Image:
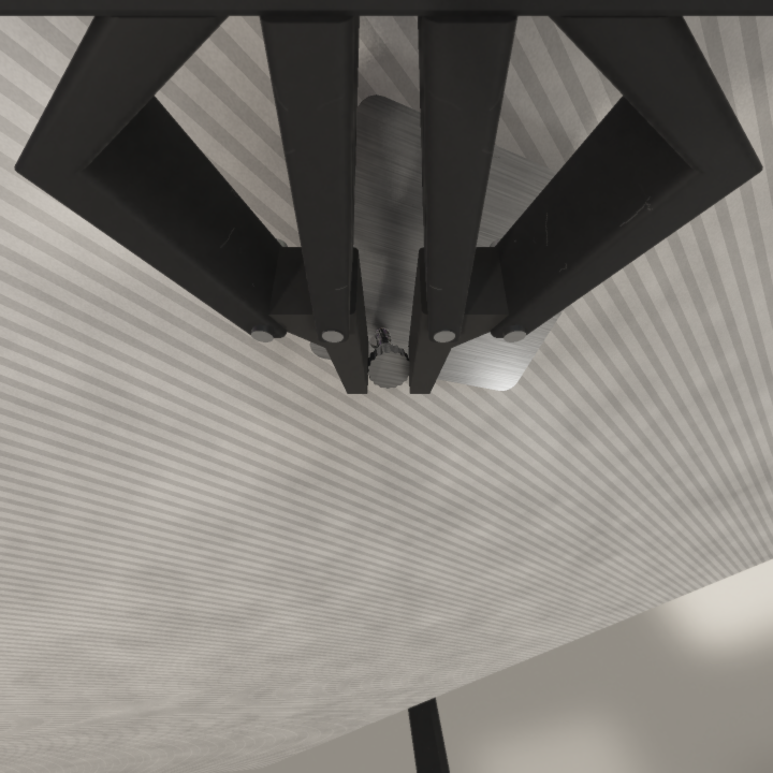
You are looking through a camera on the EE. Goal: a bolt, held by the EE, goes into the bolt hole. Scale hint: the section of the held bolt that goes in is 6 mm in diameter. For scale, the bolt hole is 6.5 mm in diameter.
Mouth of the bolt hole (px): [377, 341]
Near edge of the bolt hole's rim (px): [375, 334]
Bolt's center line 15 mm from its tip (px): [386, 353]
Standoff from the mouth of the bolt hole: 1.0 mm
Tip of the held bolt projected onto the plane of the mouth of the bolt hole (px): [381, 333]
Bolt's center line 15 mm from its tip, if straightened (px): [387, 354]
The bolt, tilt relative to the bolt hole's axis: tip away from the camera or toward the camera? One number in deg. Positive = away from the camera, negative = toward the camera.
1
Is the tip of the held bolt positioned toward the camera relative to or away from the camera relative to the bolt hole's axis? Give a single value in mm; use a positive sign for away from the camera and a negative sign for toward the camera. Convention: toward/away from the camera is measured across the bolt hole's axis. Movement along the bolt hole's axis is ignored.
-3.3
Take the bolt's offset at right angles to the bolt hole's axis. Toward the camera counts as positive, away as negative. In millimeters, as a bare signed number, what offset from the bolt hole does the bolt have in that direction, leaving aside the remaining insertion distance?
3.3
